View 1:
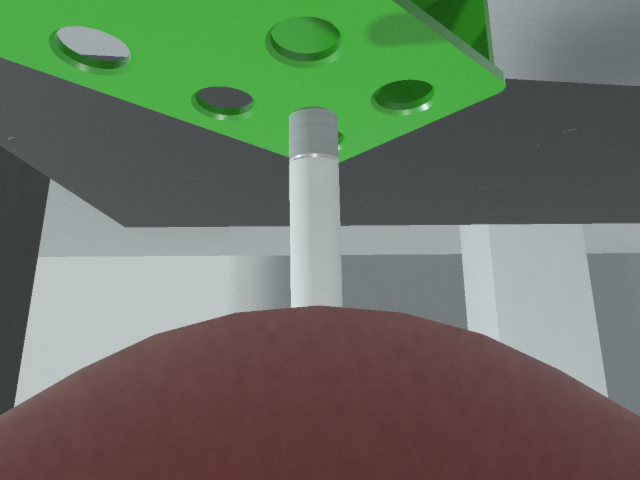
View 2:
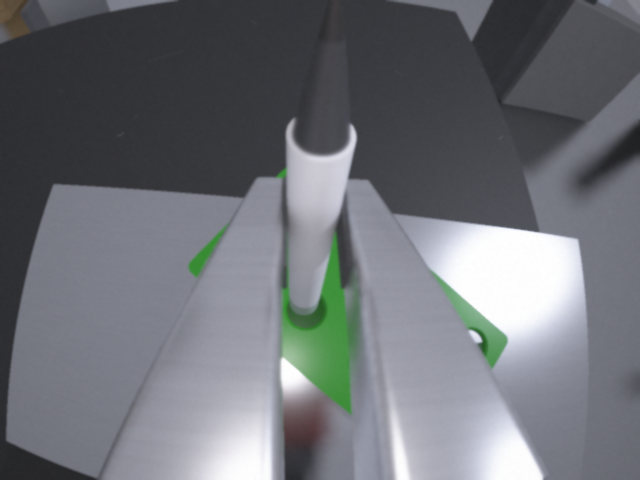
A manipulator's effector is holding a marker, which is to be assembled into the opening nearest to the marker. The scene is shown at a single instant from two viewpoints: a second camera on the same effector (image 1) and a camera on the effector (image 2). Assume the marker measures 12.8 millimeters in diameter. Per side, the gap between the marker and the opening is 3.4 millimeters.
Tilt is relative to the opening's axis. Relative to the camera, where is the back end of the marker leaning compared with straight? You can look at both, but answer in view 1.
Away from the camera
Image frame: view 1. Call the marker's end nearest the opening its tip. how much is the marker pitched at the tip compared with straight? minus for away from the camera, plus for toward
+7°
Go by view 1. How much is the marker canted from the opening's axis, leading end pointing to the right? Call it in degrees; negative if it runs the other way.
-1
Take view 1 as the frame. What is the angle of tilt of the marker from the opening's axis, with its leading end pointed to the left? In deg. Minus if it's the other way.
1
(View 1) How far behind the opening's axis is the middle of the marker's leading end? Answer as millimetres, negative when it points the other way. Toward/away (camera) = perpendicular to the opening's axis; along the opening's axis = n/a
0
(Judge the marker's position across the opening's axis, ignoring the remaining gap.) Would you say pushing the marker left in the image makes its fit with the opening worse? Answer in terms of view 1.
No
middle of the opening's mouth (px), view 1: [305, 44]
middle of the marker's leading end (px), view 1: [313, 114]
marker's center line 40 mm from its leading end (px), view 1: [316, 265]
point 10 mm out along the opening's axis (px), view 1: [305, 76]
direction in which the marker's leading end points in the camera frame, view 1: [-0.02, -0.99, 0.15]
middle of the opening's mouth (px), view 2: [305, 309]
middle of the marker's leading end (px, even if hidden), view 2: [303, 302]
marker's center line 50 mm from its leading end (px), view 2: [308, 259]
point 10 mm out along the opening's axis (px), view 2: [306, 306]
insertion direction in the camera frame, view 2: [-0.07, 0.33, 0.94]
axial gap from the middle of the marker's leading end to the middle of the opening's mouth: 22 mm
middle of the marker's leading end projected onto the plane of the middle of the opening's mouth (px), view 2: [301, 308]
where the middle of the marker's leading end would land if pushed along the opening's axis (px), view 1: [313, 44]
